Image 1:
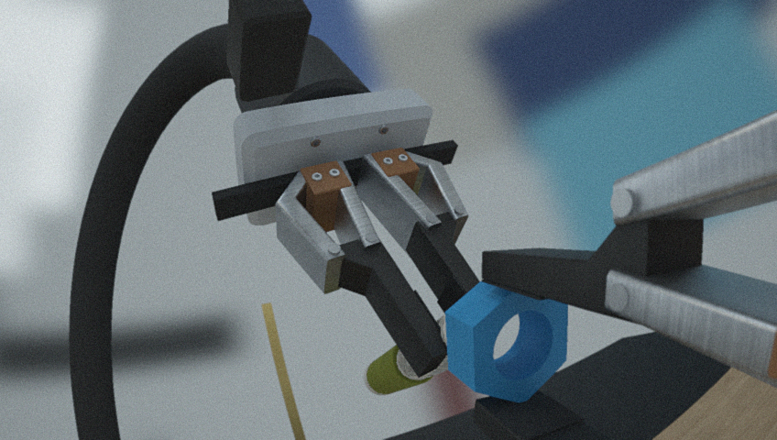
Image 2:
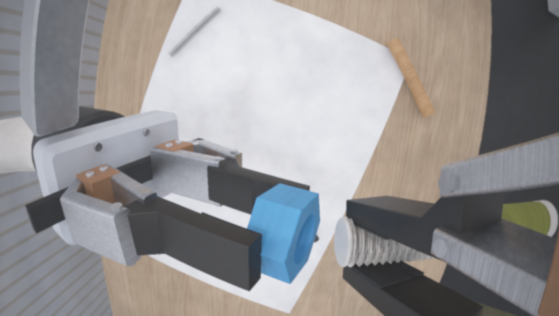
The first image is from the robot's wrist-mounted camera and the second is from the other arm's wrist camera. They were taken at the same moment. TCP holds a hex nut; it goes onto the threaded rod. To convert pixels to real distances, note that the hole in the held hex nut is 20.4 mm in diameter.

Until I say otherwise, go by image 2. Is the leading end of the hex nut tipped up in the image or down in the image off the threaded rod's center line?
down
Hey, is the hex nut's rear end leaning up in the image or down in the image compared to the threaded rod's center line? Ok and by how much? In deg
17 degrees up
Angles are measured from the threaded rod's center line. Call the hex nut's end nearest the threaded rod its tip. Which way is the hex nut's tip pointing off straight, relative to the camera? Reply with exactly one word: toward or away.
toward
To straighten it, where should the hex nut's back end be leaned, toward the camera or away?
It should be leaned toward the camera.
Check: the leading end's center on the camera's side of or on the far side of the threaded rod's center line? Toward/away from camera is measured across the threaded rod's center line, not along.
far side
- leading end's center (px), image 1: [492, 330]
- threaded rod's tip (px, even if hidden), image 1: [470, 330]
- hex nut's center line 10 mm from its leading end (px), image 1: [510, 339]
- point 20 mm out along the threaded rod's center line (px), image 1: [498, 314]
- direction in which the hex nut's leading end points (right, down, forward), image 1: [-0.29, -0.03, 0.96]
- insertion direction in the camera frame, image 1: [-0.24, 0.48, 0.85]
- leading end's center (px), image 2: [305, 239]
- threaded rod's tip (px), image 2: [340, 242]
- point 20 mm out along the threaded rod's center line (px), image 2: [288, 242]
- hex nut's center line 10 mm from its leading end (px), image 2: [281, 231]
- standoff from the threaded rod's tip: 13 mm
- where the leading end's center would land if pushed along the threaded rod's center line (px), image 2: [338, 238]
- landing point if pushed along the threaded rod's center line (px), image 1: [474, 339]
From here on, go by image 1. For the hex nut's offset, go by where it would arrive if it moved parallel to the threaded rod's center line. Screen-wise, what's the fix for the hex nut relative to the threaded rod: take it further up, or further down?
Take it further up on the screen.
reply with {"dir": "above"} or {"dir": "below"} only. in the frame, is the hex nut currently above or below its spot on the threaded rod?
{"dir": "below"}
